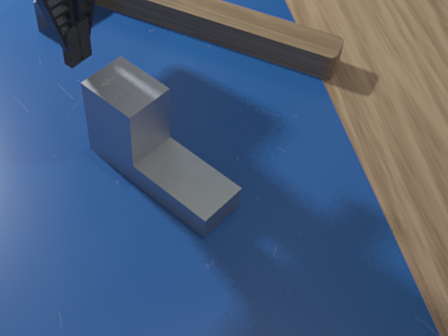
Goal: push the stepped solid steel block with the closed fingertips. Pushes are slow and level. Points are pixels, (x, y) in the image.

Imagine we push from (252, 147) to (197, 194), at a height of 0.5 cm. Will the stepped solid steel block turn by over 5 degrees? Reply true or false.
true
